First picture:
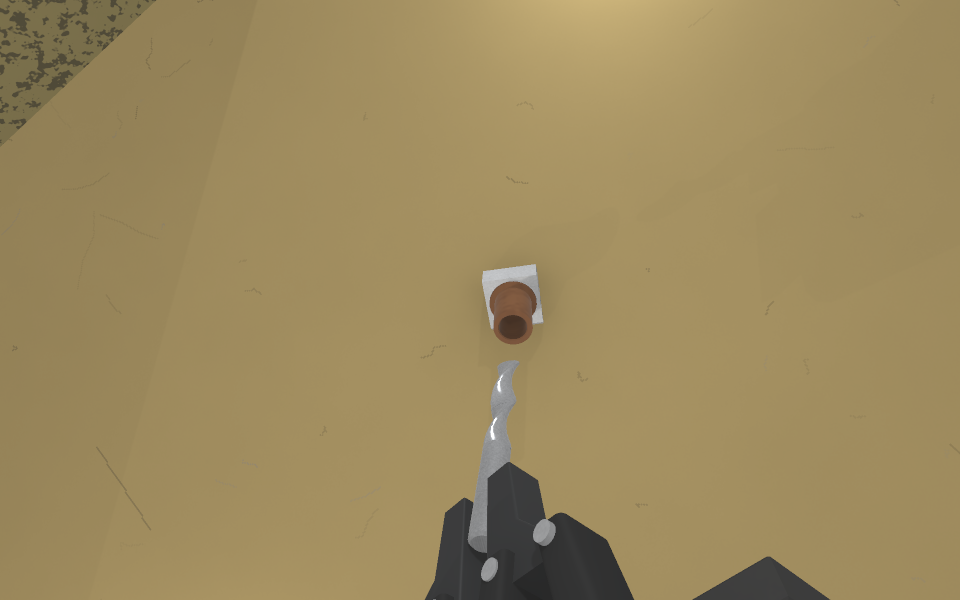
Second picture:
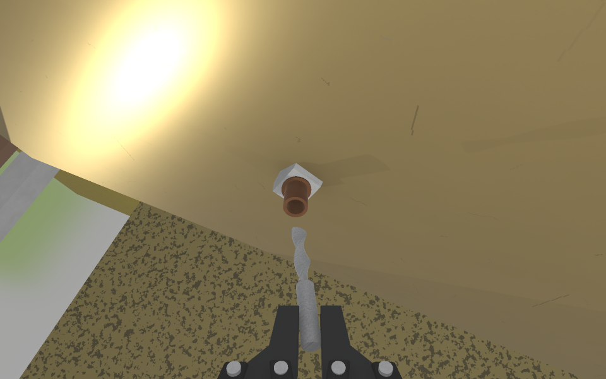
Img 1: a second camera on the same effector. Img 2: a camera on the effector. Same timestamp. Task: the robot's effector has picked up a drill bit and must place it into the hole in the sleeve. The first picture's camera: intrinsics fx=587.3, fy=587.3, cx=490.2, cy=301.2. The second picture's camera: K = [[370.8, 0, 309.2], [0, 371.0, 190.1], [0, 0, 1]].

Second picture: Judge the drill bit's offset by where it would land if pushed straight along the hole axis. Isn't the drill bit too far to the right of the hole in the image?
Yes
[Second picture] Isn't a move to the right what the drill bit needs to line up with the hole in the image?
No
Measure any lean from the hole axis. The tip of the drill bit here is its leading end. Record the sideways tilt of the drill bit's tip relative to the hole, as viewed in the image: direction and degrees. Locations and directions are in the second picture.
Left, 6°
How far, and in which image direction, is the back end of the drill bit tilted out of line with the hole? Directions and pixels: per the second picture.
6° to the right
